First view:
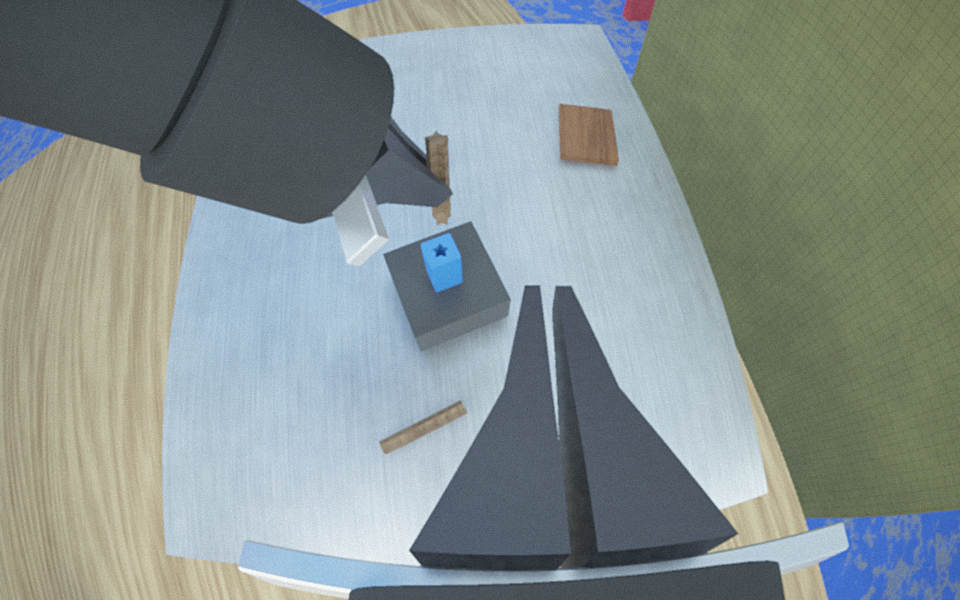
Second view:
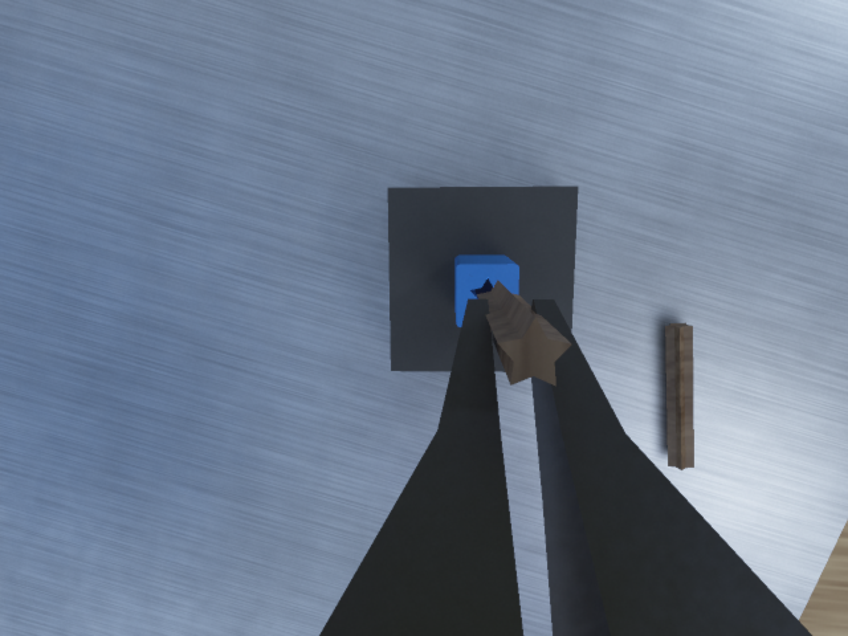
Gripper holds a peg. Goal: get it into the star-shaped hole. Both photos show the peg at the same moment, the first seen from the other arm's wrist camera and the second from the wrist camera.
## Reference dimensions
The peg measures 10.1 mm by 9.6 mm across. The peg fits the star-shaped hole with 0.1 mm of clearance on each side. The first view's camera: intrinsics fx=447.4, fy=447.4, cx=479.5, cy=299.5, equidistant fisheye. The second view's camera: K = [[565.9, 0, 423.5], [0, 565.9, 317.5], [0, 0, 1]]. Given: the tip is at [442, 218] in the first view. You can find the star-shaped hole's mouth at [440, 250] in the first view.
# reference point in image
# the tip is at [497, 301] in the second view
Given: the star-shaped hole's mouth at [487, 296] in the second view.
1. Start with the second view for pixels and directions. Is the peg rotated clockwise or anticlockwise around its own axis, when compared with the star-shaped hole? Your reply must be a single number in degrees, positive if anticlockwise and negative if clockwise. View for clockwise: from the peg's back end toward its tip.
0

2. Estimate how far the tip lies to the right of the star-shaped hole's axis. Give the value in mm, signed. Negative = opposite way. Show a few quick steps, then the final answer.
Tip at [497, 301], star-shaped hole at [487, 296]
Gap along the axis ≈ 32.0 mm
Pushed straight in, it lands at [488, 284]
Its miss has a component of 0.6 px to the right
Scale that way ≈ 3.37 px/mm
Offset = 0.6 / 3.37 = 0.2 mm
Answer: 0.2

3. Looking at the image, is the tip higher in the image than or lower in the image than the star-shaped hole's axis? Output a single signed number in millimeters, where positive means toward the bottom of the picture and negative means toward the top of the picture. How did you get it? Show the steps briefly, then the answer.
Tip at [497, 301], star-shaped hole at [487, 296]
Gap along the axis ≈ 32.0 mm
Pushed straight in, it lands at [488, 284]
Its miss has a component of 11.6 px toward the top of the picture
Scale that way ≈ 3.33 px/mm
Offset = 11.6 / 3.33 = 3.5 mm
Answer: -3.5

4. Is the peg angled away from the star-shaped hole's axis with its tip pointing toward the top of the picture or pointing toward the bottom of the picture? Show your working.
Tip at [497, 301]
50 mm back along its center line: [524, 341]
If it were straight, that would be at [525, 352]
The difference has a component of 11.0 px toward the top of the picture
At about 6.3 px/mm, that's 11.0 / 6.3 = 1.7 mm
Its back end leans asin(1.7 / 50) = 2° that way, so its tip points toward the bottom of the picture
Answer: Down

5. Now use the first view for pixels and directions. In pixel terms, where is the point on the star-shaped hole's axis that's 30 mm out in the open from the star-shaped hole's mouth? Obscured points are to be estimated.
[436, 222]

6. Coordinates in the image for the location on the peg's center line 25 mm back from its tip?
[439, 189]

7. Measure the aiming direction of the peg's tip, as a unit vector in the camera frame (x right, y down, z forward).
[-0.03, 0.41, 0.91]

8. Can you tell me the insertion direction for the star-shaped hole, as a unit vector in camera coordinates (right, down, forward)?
[0.00, 0.40, 0.92]

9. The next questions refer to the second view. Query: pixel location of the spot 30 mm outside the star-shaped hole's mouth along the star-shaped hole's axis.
[495, 314]

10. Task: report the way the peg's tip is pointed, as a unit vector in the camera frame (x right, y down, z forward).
[0.04, -0.15, 0.99]

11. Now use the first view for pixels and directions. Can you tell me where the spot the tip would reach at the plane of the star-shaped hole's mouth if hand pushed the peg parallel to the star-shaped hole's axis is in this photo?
[446, 248]

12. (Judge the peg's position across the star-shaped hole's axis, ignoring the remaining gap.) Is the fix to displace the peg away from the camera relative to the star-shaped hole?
No

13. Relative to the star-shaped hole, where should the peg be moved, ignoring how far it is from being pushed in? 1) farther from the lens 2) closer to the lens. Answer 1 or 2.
2
